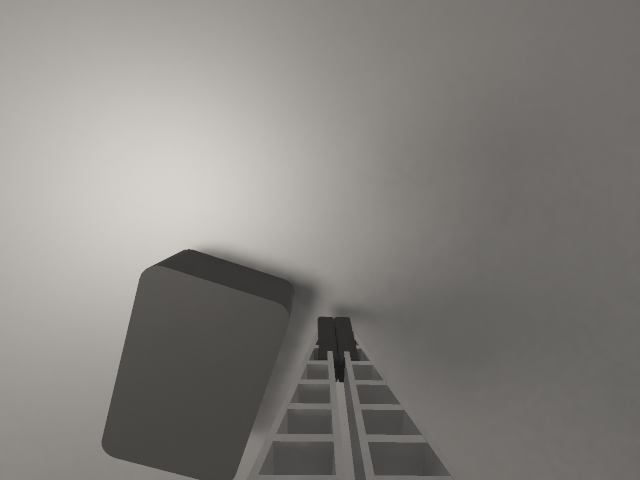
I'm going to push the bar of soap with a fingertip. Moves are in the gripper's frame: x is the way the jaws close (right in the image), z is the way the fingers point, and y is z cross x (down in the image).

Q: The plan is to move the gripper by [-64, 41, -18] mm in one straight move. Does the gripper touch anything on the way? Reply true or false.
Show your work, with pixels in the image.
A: Path of the gripper's tip: [333, 326] to [176, 436]
Height above the table: 12 mm to 29 mm
After 18 mm, a finger hits the bar of soap at [277, 355].
Answer: true

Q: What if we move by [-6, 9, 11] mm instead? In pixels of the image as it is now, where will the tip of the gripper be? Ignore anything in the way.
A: [319, 330]
